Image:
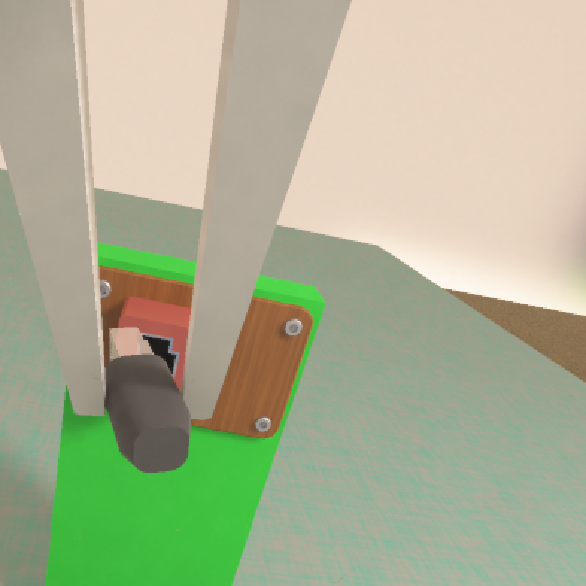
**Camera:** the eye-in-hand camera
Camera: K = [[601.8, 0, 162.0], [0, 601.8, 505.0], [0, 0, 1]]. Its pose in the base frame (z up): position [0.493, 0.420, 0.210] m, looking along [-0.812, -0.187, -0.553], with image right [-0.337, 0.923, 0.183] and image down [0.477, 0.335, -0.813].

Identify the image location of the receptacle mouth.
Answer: [152, 360]
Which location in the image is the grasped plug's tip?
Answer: [123, 350]
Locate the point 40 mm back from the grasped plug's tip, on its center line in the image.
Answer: [161, 450]
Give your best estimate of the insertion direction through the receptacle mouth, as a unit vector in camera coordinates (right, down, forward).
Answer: [0.04, -0.56, 0.83]
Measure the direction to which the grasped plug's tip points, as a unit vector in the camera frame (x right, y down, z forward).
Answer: [-0.22, -0.65, 0.73]
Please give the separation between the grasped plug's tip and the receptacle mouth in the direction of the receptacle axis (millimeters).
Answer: 13.8 mm
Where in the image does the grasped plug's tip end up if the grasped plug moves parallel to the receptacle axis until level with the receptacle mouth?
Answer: [128, 331]
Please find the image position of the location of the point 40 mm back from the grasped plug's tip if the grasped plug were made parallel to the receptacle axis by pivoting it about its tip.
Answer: [103, 427]
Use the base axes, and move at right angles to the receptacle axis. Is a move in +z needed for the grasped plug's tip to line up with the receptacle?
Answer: No
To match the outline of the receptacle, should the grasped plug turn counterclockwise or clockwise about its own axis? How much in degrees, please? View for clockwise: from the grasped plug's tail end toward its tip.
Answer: Clockwise, 9°
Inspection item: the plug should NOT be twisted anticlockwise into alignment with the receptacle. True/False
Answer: True
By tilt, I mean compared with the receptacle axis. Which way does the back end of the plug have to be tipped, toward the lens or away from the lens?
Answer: Toward the lens
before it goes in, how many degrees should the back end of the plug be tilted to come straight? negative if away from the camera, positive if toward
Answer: +4°
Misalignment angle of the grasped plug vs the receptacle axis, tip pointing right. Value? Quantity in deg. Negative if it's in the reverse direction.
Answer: -16
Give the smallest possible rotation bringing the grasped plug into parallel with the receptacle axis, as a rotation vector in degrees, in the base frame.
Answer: [1, -5, -16]
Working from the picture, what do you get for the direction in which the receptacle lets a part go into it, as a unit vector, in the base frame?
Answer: [-0.95, -0.31, 0.00]
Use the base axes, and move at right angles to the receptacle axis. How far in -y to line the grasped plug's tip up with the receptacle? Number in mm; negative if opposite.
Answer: -6.9
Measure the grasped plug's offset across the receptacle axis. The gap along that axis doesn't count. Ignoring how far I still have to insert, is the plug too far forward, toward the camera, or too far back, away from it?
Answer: It's too far forward.
